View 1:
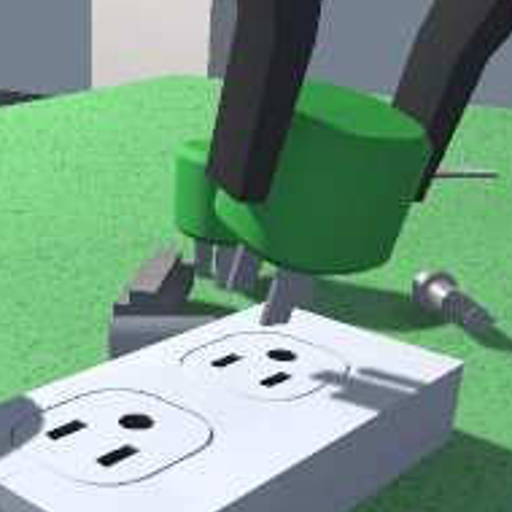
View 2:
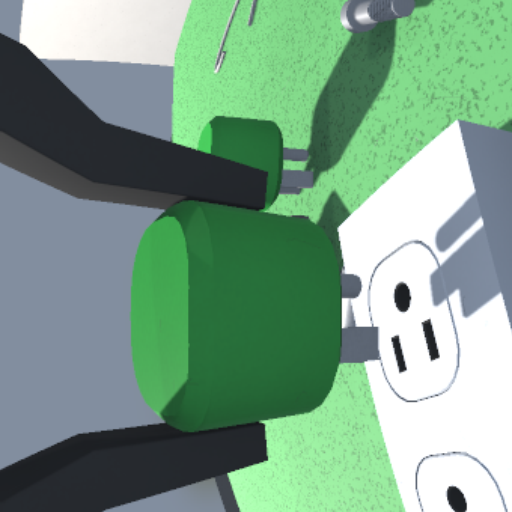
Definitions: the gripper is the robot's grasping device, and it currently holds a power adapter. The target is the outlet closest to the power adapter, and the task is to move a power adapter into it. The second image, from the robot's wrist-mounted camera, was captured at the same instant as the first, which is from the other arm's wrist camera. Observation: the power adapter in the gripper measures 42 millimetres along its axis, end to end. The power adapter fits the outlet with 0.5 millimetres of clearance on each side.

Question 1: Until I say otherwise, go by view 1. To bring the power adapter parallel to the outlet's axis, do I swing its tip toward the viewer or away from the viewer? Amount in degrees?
8° toward

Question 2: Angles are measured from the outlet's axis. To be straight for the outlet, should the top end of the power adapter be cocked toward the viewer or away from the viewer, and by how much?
Away from the viewer, 8°

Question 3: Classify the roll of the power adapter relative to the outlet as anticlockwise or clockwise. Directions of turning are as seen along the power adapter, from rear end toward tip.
Clockwise

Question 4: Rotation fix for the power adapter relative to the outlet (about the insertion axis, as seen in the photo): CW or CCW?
CCW

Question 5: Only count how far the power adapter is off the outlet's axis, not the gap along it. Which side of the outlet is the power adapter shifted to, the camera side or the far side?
The far side, 2.9 mm.

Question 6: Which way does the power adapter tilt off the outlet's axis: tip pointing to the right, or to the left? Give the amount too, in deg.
12° left

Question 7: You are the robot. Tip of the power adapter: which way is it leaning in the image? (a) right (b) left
b
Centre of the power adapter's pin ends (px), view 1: (275, 305)
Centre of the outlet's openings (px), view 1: (265, 363)
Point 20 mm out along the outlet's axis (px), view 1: (273, 271)
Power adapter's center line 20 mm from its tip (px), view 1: (305, 218)
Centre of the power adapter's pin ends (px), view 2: (355, 316)
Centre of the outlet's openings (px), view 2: (408, 323)
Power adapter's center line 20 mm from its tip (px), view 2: (272, 316)
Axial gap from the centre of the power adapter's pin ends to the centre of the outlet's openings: 11.7 mm
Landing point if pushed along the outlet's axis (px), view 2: (403, 311)
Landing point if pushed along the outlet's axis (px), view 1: (271, 357)
